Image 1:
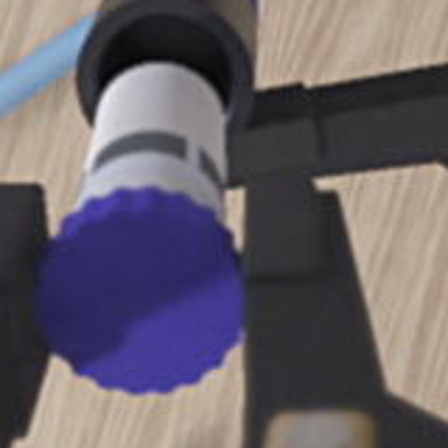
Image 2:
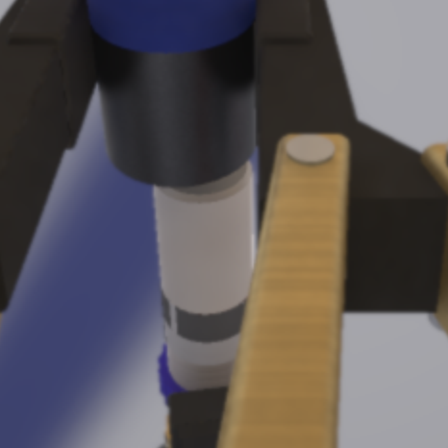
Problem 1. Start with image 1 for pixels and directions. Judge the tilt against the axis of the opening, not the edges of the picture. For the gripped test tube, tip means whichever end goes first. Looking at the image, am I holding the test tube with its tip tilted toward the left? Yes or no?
Yes

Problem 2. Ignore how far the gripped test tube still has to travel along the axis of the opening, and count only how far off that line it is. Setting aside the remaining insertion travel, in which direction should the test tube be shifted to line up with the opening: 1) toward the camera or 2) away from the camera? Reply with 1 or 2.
1

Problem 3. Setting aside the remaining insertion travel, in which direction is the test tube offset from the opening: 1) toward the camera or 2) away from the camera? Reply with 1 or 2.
2
